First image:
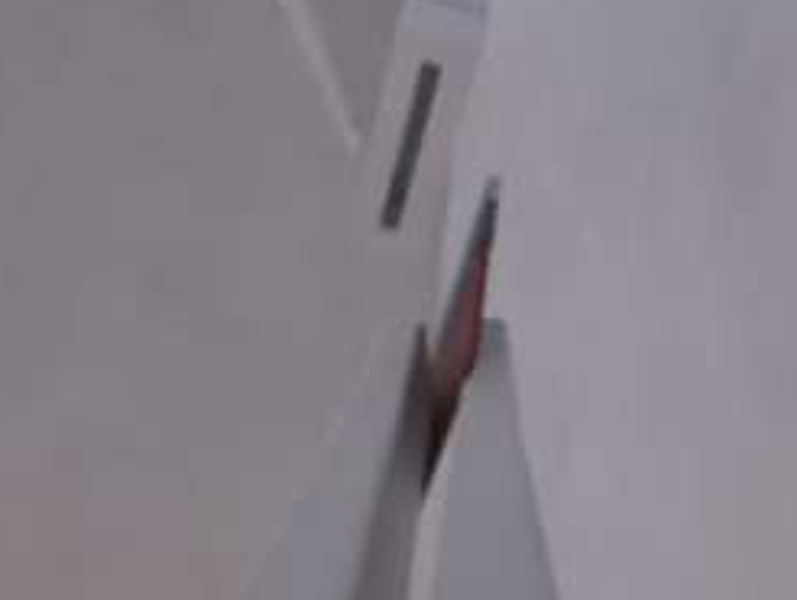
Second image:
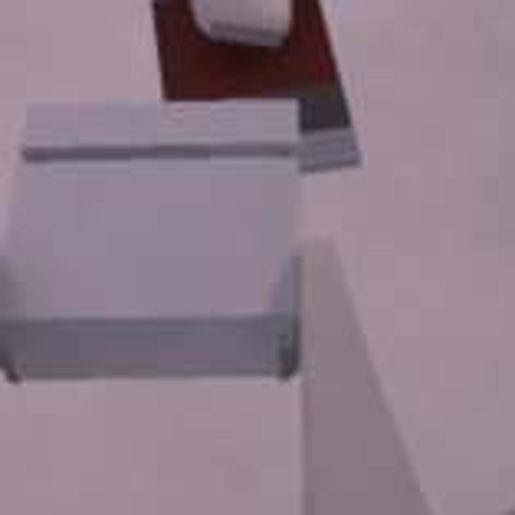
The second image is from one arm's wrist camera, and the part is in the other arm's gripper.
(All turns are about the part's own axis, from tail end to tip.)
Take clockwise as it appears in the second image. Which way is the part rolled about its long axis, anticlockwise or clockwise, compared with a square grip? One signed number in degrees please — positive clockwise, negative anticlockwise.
-21.6
